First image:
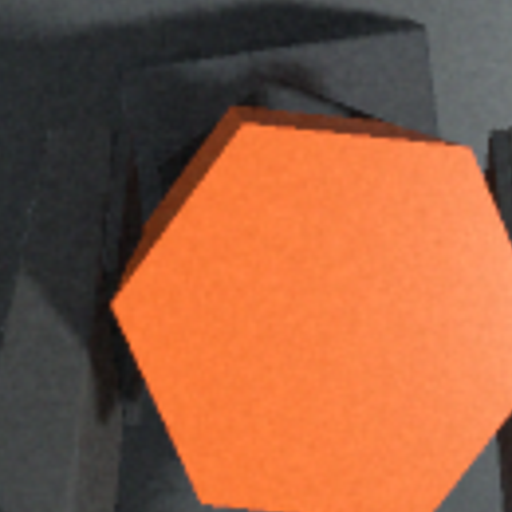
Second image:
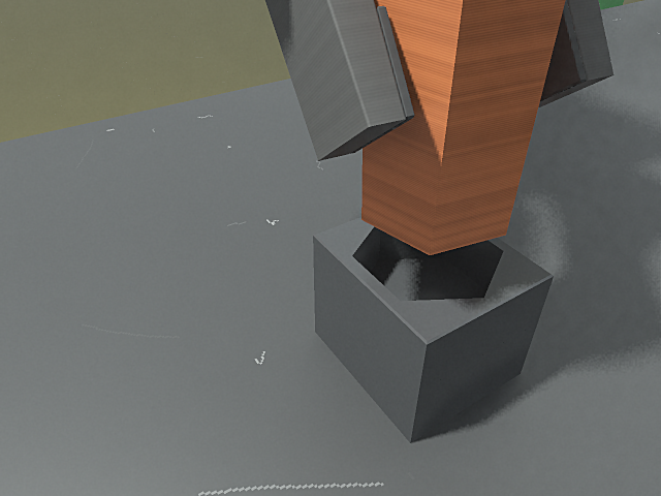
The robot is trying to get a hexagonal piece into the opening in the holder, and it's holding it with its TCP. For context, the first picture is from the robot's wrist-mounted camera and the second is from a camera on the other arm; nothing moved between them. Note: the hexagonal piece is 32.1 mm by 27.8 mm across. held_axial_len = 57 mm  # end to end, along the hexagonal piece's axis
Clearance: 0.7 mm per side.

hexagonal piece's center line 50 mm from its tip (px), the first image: [326, 314]
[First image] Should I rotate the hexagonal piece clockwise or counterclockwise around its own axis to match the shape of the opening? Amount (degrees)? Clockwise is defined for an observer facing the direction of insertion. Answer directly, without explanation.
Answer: clockwise, 15.6 degrees
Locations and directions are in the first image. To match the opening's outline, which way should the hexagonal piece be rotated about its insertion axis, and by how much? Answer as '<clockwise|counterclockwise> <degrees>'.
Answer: clockwise 15.6
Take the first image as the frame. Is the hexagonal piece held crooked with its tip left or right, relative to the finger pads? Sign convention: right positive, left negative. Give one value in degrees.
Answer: -3.6
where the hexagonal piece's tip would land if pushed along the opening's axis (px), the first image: [293, 224]
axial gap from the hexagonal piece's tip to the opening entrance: 13.3 mm
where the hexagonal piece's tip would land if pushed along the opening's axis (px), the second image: [427, 252]
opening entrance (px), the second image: [428, 253]
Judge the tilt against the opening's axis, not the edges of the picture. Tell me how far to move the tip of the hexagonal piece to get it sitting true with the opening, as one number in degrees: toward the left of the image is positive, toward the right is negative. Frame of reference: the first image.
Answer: -3.6°
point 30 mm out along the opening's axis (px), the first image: [290, 269]
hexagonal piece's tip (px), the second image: [434, 202]
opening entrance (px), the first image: [293, 221]
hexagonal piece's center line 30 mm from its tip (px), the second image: [452, 59]
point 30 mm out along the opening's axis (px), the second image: [446, 127]
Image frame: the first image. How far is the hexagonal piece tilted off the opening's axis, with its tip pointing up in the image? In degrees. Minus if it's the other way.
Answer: -3.4
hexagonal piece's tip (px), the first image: [292, 243]
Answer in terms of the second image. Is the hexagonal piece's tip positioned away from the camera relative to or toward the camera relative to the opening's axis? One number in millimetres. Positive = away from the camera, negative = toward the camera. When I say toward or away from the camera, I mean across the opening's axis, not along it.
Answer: 0.2
